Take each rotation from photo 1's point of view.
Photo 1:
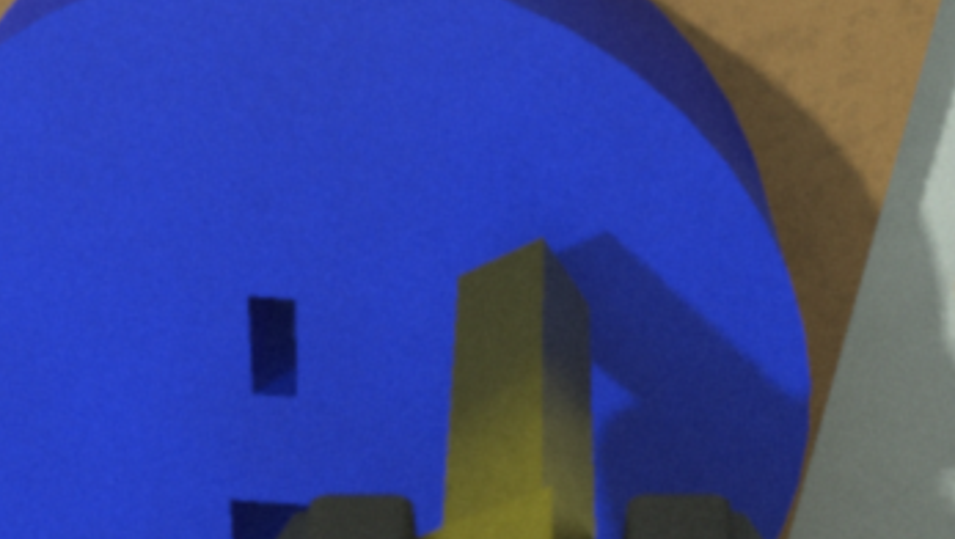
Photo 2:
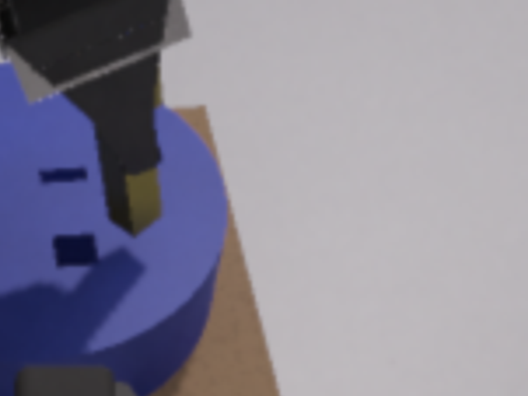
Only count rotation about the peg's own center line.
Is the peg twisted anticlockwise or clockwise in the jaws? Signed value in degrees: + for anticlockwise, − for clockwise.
30
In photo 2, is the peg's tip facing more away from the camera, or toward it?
away
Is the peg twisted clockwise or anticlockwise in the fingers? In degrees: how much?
30° anticlockwise
